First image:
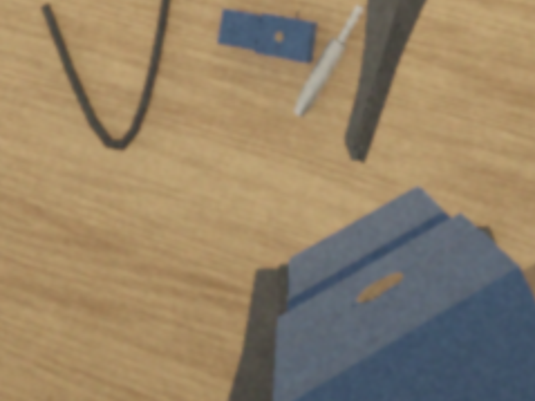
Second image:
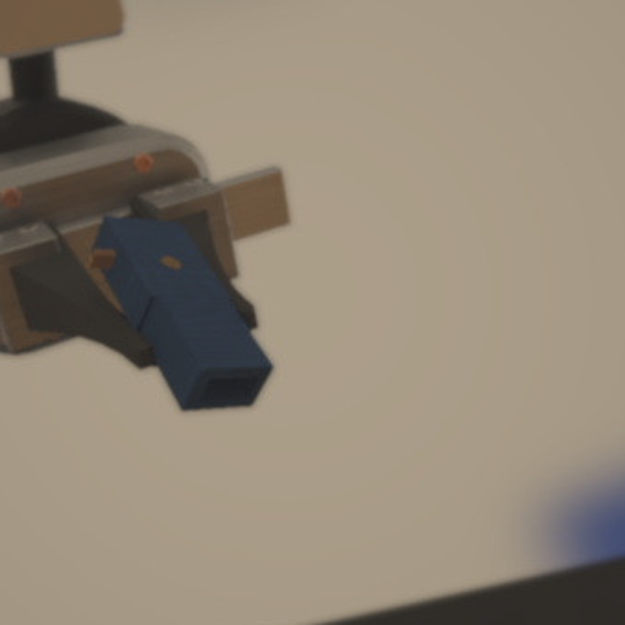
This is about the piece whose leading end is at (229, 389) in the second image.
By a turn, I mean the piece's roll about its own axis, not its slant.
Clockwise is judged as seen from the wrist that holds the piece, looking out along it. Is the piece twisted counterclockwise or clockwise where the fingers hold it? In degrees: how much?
25 deg counterclockwise

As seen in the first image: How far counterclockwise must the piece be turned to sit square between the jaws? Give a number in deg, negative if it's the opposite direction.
-25
